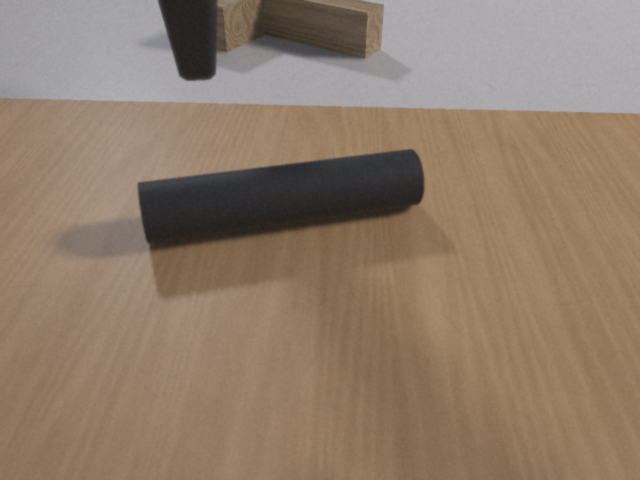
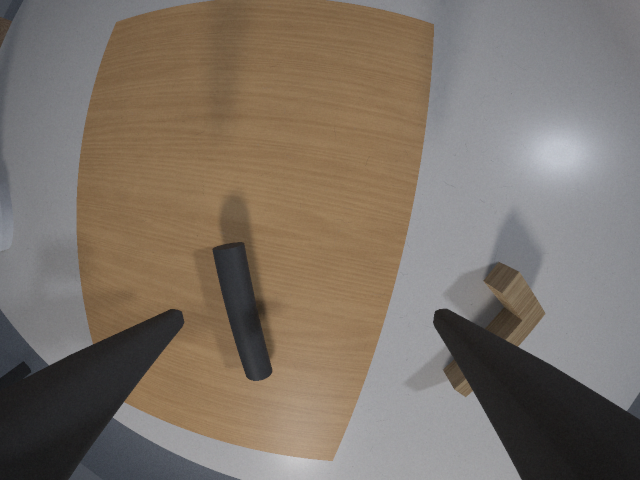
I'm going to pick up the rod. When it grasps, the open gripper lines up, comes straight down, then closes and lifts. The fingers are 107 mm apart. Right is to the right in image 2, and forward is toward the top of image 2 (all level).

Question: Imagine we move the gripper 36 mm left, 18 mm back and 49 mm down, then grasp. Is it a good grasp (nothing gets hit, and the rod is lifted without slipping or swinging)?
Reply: Yes.
